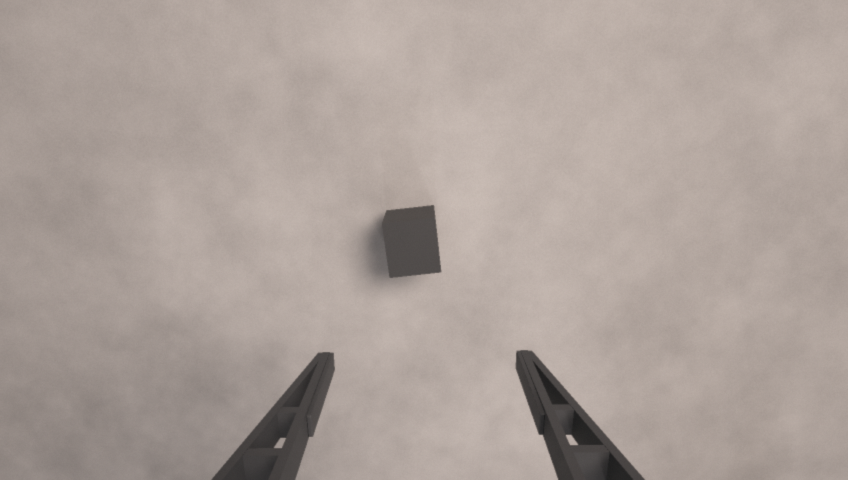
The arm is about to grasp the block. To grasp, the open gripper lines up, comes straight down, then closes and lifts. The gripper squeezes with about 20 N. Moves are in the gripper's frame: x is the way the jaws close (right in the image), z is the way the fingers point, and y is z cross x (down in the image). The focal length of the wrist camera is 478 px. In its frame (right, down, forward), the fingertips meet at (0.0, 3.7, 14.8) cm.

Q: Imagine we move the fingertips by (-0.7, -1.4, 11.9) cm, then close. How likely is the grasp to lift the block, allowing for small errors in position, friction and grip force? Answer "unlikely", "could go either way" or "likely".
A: likely
